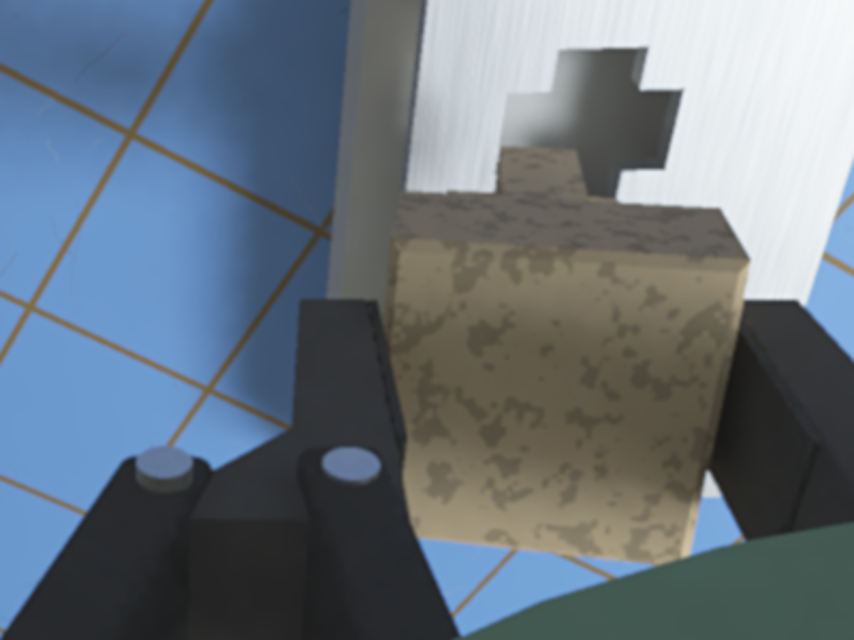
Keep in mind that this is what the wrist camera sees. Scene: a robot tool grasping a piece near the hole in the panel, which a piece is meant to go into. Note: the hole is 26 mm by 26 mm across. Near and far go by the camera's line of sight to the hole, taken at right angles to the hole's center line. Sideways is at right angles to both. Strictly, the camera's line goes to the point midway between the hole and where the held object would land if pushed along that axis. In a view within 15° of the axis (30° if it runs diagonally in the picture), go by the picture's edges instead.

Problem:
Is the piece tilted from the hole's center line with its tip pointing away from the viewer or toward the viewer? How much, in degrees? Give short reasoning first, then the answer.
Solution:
Tip at (526, 228)
50 mm back along its center line: (536, 347)
If it were straight, that would be at (632, 433)
The difference has a component of 107.8 px toward the viewer
At about 7.22 px/mm, that's 107.8 / 7.22 = 14.9 mm
Its rear end leans asin(14.9 / 50) = 17° that way, so its tip points away from the viewer
=> 17° away

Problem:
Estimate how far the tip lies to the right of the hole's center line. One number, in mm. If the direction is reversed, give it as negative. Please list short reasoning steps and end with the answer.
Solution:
Tip at (526, 228), hole at (587, 132)
Gap along the axis ≈ 21.4 mm
Pushed straight in, it lands at (493, 164)
Its miss has a component of 97.2 px to the left
Scale that way ≈ 7.11 px/mm
Offset = 97.2 / 7.11 = 13.7 mm
=> -13.7

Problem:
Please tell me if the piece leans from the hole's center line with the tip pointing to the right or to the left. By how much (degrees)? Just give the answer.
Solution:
4° right
